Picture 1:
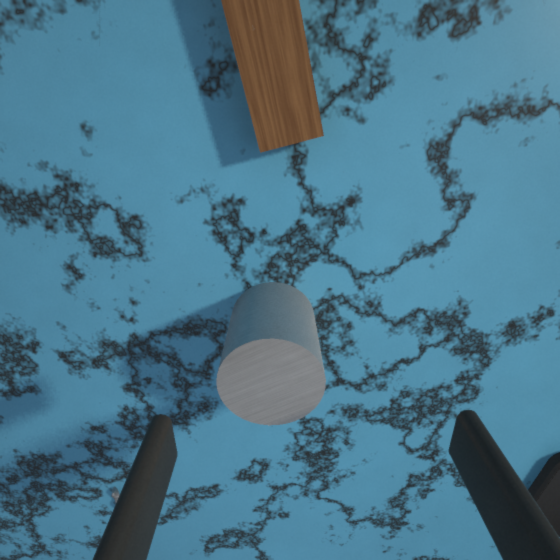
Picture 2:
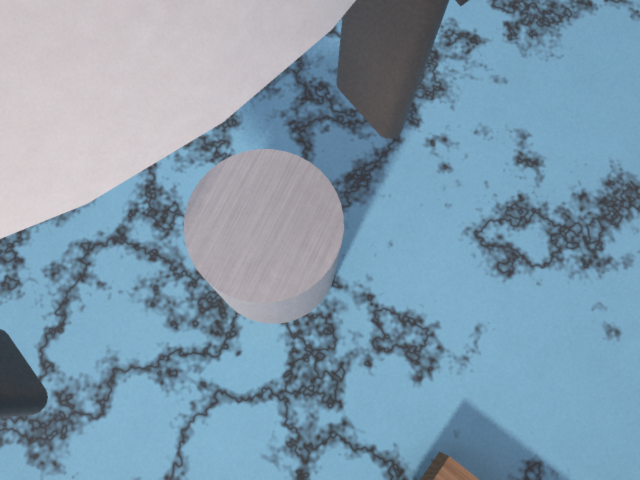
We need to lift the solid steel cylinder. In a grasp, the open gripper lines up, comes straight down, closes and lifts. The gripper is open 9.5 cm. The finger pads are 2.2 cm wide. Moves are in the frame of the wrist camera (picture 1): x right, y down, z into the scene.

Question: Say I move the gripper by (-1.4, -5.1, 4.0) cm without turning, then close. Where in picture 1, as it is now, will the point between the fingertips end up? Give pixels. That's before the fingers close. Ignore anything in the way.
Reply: (273, 283)

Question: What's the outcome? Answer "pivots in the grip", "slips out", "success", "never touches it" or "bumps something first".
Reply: slips out

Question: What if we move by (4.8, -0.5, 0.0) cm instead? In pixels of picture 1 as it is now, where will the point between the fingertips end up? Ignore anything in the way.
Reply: (452, 418)

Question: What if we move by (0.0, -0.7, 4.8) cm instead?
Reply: (303, 376)

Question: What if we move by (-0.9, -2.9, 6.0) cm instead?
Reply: (284, 326)

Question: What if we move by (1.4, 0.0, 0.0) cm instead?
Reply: (354, 432)

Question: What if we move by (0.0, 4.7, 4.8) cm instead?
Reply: (303, 487)

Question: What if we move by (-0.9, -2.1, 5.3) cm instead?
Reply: (285, 343)

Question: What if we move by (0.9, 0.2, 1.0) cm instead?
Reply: (335, 427)

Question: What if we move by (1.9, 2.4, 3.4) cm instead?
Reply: (348, 454)
